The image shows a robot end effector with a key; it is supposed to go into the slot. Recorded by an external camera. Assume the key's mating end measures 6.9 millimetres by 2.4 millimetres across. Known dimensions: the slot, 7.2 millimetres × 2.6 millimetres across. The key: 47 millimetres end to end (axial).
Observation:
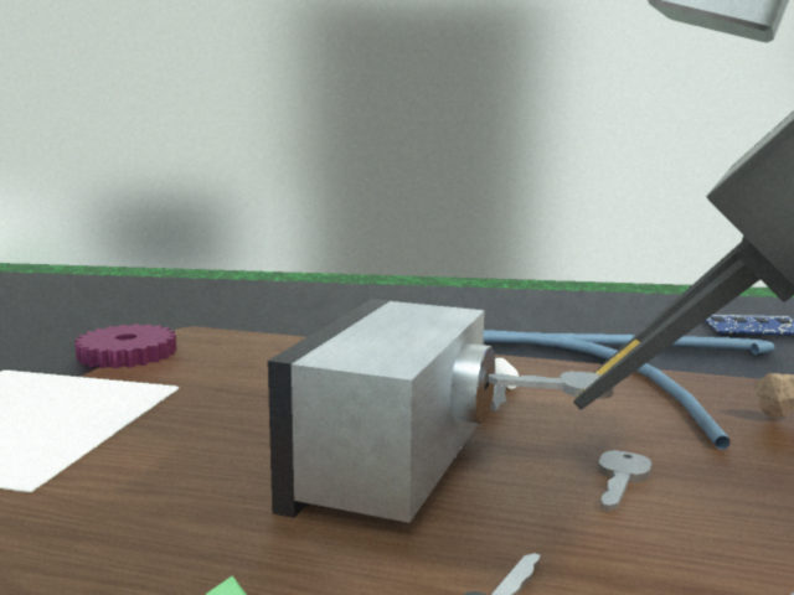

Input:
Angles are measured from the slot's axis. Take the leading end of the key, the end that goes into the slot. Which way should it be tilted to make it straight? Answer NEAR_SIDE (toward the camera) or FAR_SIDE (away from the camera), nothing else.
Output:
FAR_SIDE

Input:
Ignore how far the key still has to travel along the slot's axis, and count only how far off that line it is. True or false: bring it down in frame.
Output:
True

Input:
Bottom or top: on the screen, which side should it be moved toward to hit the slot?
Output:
bottom

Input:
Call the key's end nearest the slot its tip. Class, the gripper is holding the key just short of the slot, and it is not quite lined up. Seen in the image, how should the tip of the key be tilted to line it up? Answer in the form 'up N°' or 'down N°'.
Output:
up 4°

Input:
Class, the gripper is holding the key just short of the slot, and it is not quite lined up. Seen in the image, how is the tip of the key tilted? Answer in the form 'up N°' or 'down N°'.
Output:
down 4°

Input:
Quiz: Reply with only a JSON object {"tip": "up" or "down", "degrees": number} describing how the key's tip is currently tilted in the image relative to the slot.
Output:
{"tip": "down", "degrees": 4}
